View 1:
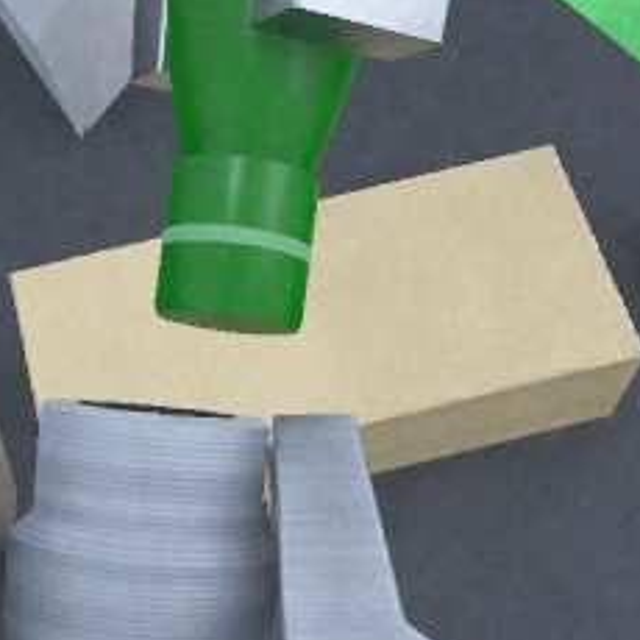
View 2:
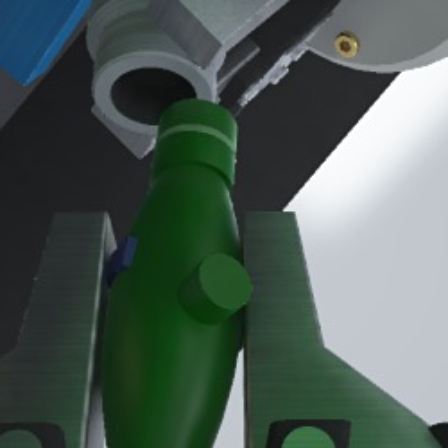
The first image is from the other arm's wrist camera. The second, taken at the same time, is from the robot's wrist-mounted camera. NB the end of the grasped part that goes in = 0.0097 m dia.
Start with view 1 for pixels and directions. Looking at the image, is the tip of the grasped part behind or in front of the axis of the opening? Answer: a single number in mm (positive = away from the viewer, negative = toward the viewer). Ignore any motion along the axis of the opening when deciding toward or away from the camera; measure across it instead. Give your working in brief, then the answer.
View 1: tip at (227, 323), opening at (156, 409)
View 2: tip at (198, 126), opening at (153, 97)
Let g be the gap along the axis, d the offset away from view 1's camera, and s the offset to the right in view 1
s ≈ 4.2 mm
In view 1 it looks 6.0 mm out along the axis: 1.0 g + 0.05 d = 6.0
In view 2 it looks 5.6 mm across the axis (right is positive): -0.96 d + 0.29 s = 5.6
Solving: g = 6.2 mm, d = -4.6 mm
Final answer: -4.6
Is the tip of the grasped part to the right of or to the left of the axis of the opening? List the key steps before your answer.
Tip at (227, 323), opening at (156, 409)
Gap along the axis ≈ 6.2 mm
Pushed straight in, it lands at (218, 418)
Its miss has a component of 61.8 px to the right
Scale that way ≈ 14.8 px/mm
Offset = 61.8 / 14.8 = 4.2 mm
Final answer: right
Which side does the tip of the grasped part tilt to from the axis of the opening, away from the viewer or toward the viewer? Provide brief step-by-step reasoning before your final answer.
Tip at (227, 323)
10 mm back along its center line: (246, 172)
If it were straight, that would be at (241, 168)
The difference has a component of 2.4 px away from the viewer
At about 2.54 px/mm, that's 2.4 / 2.54 = 0.9 mm
Its rear end leans asin(0.9 / 10) = 5° that way, so its tip points toward the viewer
Final answer: toward
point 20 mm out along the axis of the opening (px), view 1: (183, 117)
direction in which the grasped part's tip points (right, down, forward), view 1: [-0.13, 0.99, -0.02]
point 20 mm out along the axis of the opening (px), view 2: (145, 229)
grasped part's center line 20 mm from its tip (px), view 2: (181, 261)
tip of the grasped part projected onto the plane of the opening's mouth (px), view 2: (199, 87)
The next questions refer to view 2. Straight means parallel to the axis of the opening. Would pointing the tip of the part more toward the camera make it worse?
No
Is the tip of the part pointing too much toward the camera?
No
